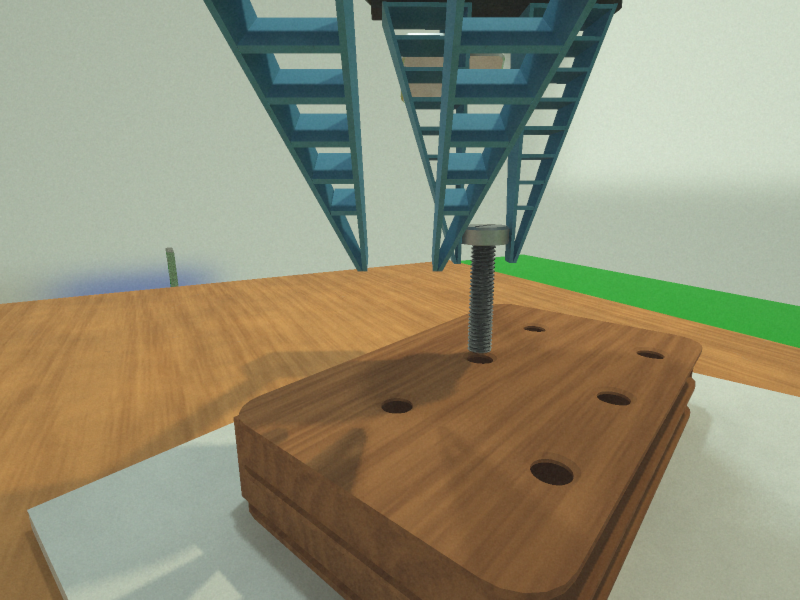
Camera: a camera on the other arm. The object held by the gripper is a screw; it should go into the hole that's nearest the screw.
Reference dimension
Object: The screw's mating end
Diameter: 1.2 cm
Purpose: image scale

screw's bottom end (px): (479, 349)
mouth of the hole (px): (480, 357)
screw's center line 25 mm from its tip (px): (481, 301)
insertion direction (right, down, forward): [0.00, 0.97, 0.25]
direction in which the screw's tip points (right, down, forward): [0.01, 0.97, 0.24]
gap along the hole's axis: 2.5 mm
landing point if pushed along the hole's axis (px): (479, 354)
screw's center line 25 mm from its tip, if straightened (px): (481, 301)
